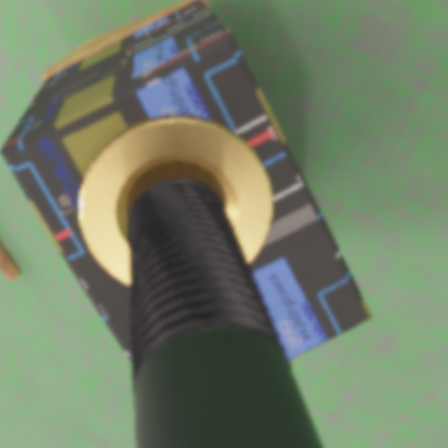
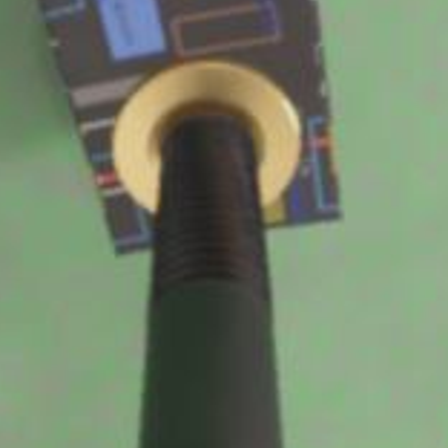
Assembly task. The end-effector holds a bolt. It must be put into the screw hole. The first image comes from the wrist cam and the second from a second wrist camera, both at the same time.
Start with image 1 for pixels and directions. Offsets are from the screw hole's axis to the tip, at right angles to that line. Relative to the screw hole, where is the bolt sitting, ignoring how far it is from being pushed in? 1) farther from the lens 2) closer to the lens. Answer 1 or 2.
1

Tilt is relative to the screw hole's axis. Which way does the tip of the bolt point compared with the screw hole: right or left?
Left

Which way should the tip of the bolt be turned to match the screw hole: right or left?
Right
